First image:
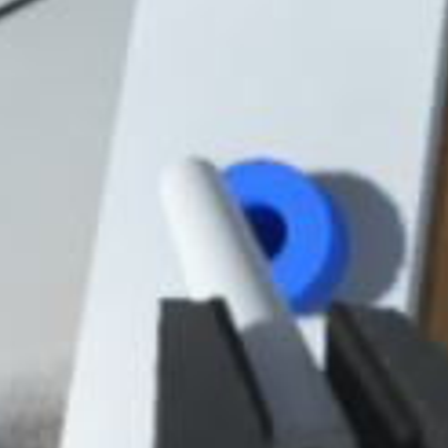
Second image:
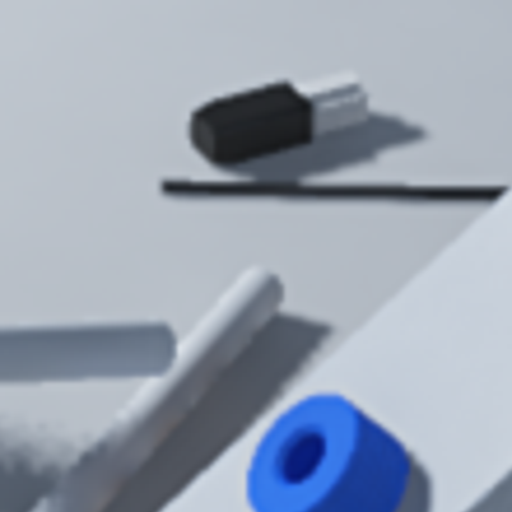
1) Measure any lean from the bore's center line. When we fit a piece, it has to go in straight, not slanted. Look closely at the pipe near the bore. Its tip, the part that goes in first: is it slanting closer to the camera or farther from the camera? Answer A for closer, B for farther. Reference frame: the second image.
B
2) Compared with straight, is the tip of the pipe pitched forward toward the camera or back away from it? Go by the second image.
The tip is pitched back away from the camera.
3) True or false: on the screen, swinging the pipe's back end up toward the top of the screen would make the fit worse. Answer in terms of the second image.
False
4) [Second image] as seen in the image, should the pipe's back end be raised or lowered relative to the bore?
it should be raised.
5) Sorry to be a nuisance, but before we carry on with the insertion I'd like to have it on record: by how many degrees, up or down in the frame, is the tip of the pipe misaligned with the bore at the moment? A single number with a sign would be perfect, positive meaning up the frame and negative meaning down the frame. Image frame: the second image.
+27°
